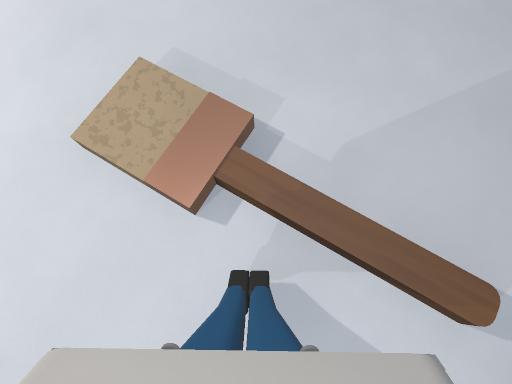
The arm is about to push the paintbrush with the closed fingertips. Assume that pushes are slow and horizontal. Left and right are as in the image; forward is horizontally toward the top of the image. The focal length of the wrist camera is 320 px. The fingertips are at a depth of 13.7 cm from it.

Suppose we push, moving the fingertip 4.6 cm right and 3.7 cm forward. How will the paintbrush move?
It slides, and turns counterclockwise by about 15° (seen from above).

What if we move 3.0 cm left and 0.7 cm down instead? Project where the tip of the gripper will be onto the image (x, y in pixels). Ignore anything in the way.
(183, 281)
